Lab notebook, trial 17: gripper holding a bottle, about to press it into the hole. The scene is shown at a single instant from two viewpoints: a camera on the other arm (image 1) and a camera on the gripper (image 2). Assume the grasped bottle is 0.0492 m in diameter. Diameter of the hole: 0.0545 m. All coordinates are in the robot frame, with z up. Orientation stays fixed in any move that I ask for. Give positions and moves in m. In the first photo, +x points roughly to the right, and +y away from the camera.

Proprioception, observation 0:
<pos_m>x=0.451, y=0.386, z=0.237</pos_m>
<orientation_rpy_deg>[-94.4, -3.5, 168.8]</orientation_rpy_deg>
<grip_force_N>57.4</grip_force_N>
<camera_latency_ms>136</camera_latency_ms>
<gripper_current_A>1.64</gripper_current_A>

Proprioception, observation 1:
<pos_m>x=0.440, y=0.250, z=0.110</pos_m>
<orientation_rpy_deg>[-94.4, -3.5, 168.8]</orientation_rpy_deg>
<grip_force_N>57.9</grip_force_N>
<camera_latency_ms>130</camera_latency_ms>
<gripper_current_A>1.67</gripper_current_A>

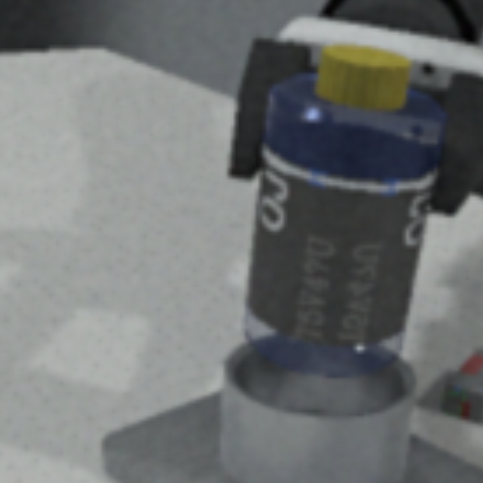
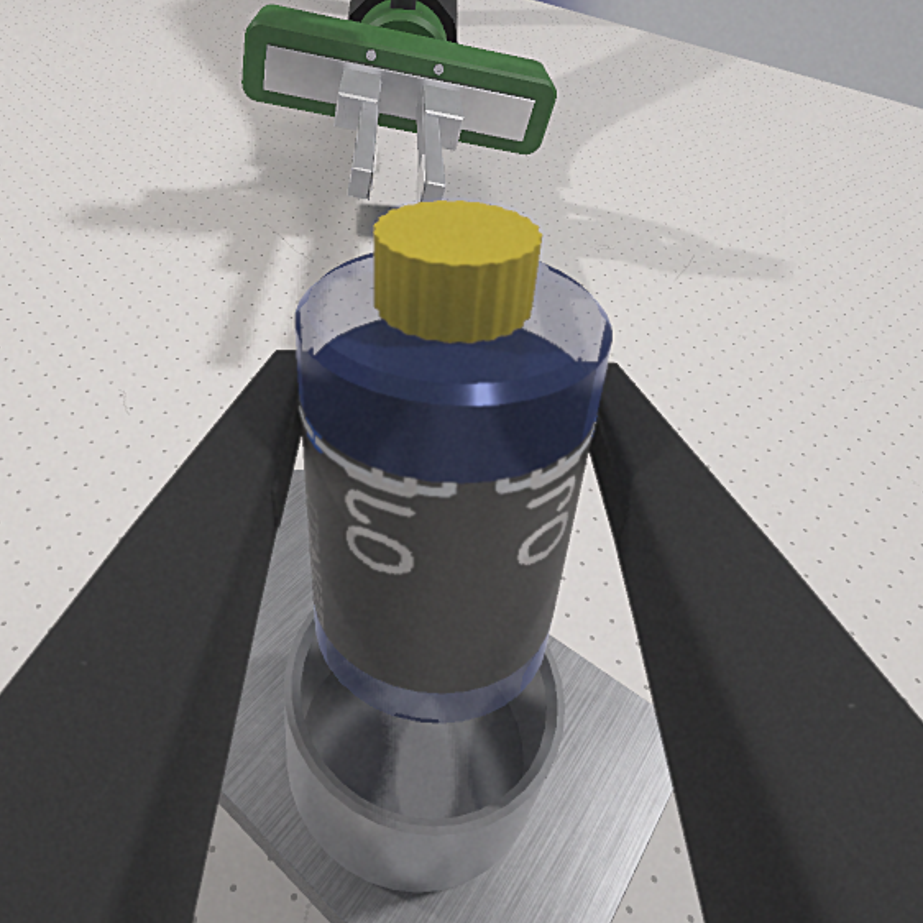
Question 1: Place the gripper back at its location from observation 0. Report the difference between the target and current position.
x=0.011, y=0.136, z=0.127

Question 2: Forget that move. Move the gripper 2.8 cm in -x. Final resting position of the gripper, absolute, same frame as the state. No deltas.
x=0.412, y=0.250, z=0.110
